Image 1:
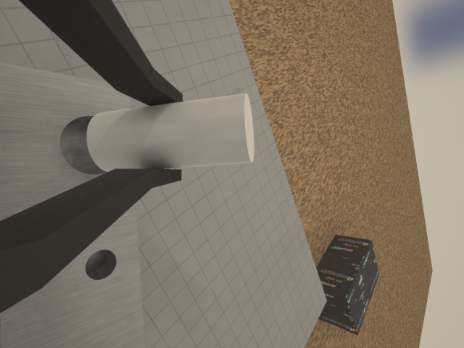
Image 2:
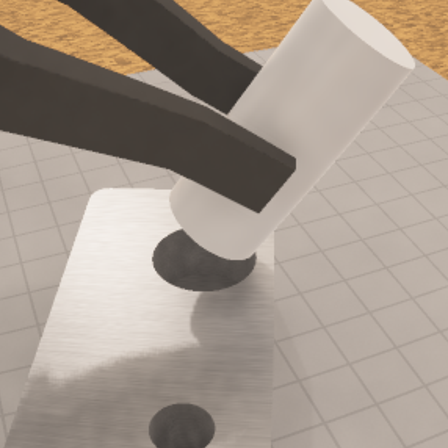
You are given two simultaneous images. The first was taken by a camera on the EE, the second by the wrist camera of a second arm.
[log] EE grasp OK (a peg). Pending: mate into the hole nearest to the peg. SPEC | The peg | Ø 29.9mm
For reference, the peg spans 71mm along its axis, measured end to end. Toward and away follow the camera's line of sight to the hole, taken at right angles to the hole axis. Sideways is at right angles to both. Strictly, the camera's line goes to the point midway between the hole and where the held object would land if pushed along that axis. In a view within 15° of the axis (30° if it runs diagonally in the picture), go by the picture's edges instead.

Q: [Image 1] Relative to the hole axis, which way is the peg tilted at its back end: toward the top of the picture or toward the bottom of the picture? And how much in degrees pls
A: Down, 11°

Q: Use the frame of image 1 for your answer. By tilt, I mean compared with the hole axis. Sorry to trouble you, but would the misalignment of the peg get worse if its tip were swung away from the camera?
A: No

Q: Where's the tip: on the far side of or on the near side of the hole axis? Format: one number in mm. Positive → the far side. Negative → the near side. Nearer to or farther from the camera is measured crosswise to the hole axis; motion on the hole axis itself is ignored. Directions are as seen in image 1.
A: 3
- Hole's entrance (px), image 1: (94, 145)
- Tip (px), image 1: (109, 142)
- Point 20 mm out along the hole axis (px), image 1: (107, 140)
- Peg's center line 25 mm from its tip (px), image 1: (154, 138)
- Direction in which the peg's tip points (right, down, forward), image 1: [-0.97, 0.06, 0.23]
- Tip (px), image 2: (213, 219)
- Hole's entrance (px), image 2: (204, 256)
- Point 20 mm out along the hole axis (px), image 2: (202, 201)
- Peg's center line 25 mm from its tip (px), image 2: (263, 158)
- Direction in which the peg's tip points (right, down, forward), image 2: [-0.46, 0.66, 0.60]
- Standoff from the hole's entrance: 14 mm
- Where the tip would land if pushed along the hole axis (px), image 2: (214, 256)
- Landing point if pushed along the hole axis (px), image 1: (100, 145)
